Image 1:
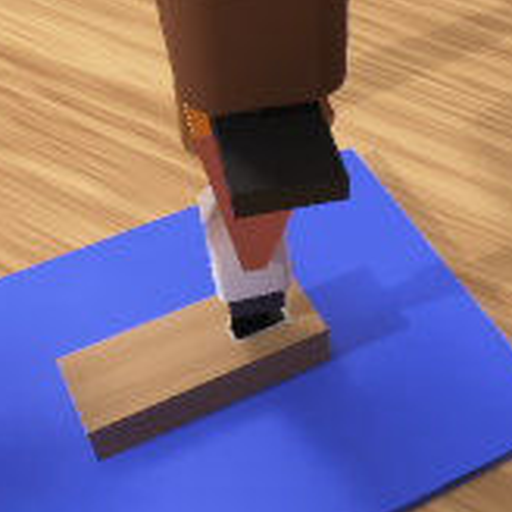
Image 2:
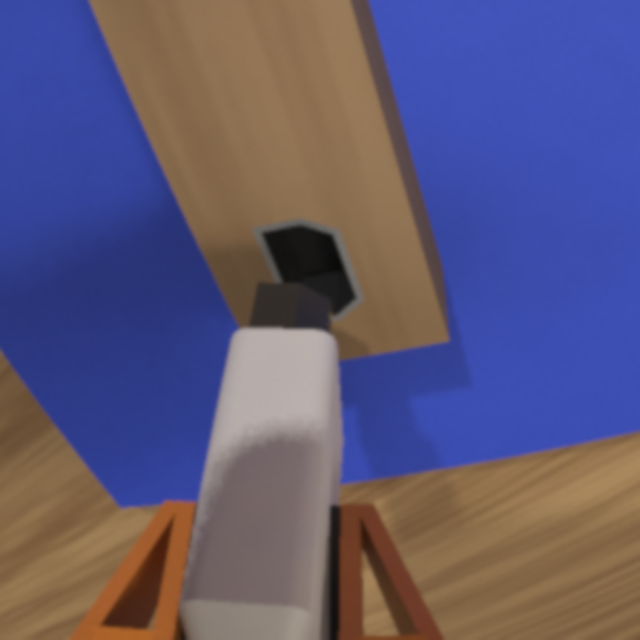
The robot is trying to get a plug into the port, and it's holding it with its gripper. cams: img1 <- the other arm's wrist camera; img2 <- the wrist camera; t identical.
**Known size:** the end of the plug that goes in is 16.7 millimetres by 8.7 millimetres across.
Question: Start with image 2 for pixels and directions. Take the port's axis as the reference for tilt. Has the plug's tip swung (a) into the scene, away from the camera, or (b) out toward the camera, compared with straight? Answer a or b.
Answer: a
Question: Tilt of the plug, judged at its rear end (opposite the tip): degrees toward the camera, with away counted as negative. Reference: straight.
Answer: 1.9°
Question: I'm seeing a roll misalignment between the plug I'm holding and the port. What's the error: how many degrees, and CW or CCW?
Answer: 13.7° CW
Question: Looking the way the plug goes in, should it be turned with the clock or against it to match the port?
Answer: Against it
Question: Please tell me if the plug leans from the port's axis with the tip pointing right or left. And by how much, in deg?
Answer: right, 2.3°
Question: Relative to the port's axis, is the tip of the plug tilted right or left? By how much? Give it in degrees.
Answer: right, 2.3°
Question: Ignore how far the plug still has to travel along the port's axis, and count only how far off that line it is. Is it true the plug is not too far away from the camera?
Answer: No
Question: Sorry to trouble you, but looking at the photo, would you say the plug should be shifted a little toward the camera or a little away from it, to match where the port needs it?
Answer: toward
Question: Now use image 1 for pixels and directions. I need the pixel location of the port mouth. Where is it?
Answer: (256, 319)
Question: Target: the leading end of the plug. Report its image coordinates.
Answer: (256, 301)
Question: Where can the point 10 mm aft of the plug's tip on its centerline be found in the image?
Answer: (253, 281)
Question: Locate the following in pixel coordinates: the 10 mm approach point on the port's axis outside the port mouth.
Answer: (253, 299)
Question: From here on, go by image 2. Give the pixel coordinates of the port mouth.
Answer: (312, 273)
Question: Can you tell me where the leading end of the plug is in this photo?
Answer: (298, 331)
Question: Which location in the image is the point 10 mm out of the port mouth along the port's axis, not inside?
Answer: (309, 326)
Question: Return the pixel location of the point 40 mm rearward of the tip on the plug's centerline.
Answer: (263, 613)
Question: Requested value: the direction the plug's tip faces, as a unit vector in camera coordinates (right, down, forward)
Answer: [-0.01, -0.52, 0.85]
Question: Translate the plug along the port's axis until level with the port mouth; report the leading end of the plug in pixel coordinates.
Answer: (302, 275)
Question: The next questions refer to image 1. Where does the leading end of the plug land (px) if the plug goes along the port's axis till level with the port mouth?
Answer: (258, 323)
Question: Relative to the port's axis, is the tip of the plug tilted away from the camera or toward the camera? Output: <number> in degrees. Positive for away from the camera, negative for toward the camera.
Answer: 2.3
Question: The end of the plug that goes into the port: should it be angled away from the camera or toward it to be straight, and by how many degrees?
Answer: Toward the camera, 2.3°
